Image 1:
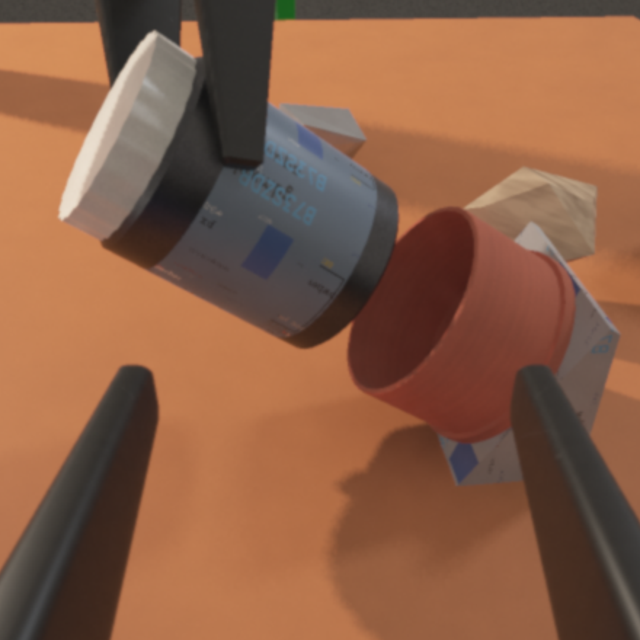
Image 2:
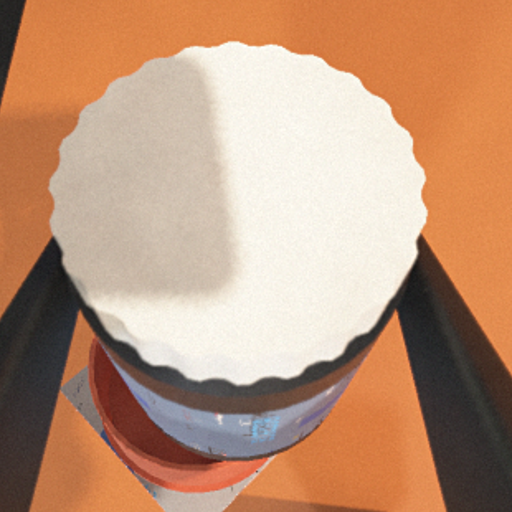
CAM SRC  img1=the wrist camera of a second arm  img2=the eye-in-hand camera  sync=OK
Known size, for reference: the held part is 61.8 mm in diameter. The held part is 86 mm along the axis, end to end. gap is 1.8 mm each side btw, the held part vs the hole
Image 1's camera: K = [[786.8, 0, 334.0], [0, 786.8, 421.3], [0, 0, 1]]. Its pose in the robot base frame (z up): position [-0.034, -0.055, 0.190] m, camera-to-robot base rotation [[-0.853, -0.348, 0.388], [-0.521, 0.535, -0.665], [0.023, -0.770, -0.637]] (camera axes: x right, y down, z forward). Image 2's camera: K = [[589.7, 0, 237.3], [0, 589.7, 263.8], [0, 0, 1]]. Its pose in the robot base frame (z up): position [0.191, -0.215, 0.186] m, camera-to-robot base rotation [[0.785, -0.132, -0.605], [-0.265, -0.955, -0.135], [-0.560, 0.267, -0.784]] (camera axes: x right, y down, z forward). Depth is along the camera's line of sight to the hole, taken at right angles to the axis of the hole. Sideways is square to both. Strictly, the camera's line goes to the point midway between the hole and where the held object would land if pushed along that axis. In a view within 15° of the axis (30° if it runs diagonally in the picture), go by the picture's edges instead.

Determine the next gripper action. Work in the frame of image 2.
Tilt the held part's tail end 3.5° right, pivoting on its leading end. Move the held part 12.1 mm left and 3.0 mm to the far side. Then guide it straight in.
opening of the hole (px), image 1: (406, 299)
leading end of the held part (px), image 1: (341, 268)
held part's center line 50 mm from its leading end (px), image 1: (214, 192)
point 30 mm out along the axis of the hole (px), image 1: (333, 258)
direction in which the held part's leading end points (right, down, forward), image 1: [0.78, 0.37, 0.50]
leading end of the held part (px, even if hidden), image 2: (237, 350)
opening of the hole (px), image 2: (197, 358)
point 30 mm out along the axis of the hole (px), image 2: (196, 325)
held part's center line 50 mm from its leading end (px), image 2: (237, 276)
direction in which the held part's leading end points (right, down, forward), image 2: [0.00, 0.44, 0.90]
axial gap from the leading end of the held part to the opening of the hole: 21.0 mm
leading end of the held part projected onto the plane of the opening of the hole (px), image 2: (233, 371)
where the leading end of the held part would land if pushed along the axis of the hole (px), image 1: (390, 295)
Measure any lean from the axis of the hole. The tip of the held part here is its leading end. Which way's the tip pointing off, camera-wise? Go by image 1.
Away from the camera.
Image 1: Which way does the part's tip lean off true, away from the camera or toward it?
Away
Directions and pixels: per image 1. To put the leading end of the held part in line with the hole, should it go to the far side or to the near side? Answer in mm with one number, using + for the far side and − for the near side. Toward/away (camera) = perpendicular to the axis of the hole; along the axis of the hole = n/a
-12.3
